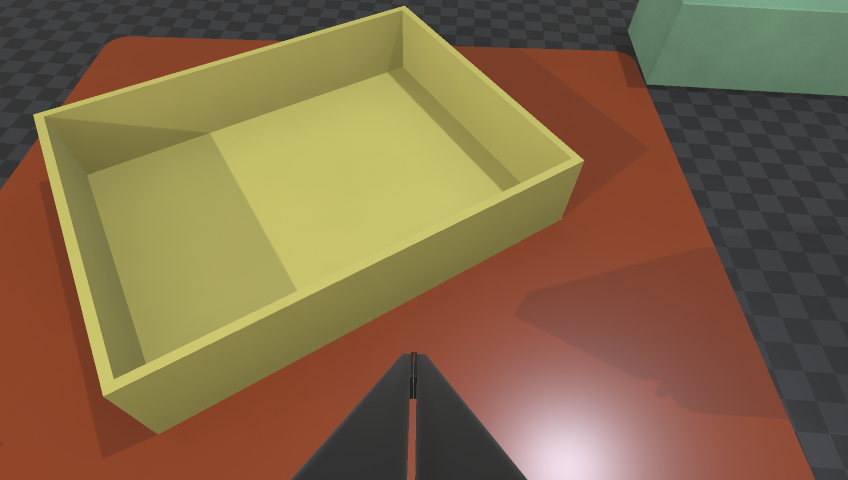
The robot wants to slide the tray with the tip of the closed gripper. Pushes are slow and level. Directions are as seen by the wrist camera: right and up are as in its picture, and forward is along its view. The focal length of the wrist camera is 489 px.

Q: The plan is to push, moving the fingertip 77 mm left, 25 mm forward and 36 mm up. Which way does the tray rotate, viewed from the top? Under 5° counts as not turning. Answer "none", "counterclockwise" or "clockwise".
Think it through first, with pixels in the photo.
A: The push goes from [413, 362] to [219, 253].
In the photo, it goes mostly left.
The center of mass is at [313, 181]. Projected to the push's height, it's at [304, 143].
The push's line passes below the center of mass.
Pushing left, below the center of mass, turns it clockwise.
Answer: clockwise

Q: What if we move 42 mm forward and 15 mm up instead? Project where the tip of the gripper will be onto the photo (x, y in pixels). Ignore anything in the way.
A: [415, 303]

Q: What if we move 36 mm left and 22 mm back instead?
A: [291, 381]

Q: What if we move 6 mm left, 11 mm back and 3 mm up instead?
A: [393, 362]

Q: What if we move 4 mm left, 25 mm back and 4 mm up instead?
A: [397, 370]
